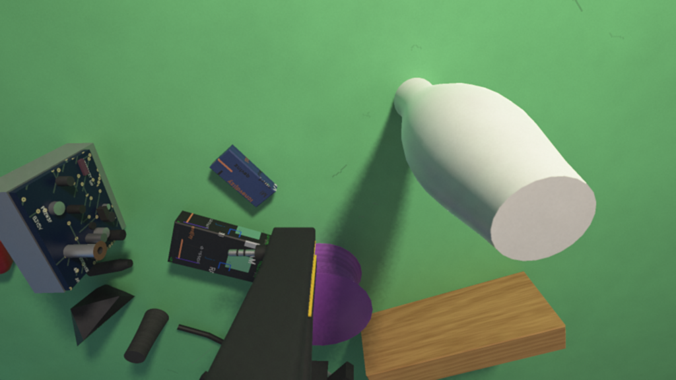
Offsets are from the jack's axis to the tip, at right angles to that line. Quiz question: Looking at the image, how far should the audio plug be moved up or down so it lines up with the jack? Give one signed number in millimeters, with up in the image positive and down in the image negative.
+3 mm
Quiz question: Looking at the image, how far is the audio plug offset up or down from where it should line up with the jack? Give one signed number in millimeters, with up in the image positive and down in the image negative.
-3 mm
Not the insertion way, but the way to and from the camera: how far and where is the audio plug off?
3 mm too far from the camera
